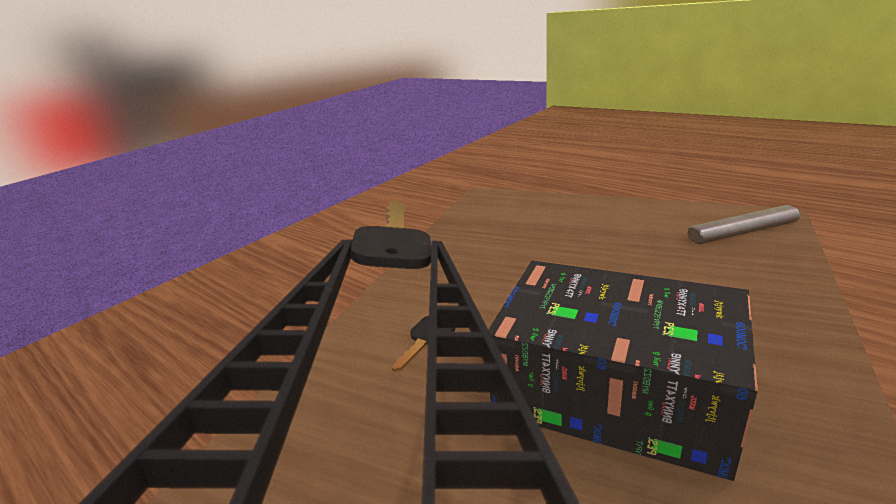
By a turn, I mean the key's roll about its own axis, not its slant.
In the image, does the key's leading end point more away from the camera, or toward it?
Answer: away
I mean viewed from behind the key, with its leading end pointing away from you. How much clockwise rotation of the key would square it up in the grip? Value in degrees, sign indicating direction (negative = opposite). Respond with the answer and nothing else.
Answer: -5
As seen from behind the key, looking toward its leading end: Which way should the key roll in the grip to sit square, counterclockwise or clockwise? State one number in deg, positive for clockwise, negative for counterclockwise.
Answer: -5
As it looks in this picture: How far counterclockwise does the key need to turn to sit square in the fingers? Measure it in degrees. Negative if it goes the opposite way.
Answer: +5
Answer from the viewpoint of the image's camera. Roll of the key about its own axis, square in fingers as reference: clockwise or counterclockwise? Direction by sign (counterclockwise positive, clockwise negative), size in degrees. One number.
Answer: -5
